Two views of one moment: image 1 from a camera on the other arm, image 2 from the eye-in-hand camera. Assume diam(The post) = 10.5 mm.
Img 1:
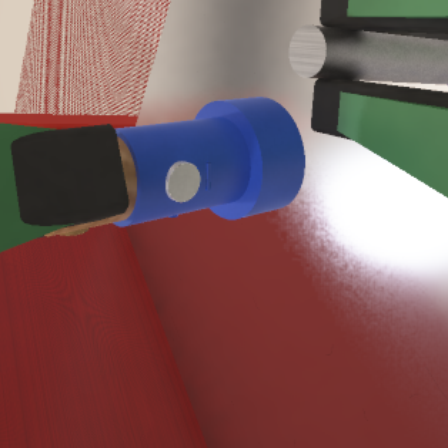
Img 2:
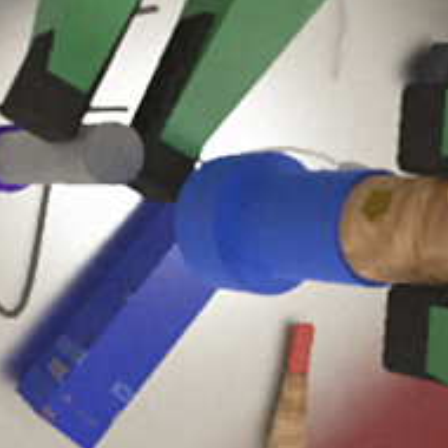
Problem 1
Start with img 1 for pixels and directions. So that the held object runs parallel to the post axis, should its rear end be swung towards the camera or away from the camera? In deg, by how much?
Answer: Away, 3°
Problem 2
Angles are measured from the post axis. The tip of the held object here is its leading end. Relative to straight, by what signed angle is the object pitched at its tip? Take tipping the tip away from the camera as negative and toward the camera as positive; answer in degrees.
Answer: -3°
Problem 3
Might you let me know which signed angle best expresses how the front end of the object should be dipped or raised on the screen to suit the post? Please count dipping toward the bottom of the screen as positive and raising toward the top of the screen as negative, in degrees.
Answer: +5°
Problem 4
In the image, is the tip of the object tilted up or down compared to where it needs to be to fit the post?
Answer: up
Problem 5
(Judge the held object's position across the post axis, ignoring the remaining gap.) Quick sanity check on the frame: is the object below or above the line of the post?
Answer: Below
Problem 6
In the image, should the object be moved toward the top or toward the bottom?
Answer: Top
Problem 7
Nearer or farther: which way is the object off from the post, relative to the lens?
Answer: Farther
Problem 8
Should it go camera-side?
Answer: Yes.
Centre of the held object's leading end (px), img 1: (265, 152)
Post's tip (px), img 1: (306, 51)
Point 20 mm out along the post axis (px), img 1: (224, 44)
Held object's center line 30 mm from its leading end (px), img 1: (128, 175)
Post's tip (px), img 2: (113, 153)
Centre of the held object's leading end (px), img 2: (231, 221)
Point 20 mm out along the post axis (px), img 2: (171, 150)
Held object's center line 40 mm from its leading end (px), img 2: (422, 230)
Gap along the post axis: 7.1 mm
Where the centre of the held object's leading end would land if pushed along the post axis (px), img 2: (209, 220)
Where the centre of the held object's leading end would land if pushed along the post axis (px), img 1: (292, 151)
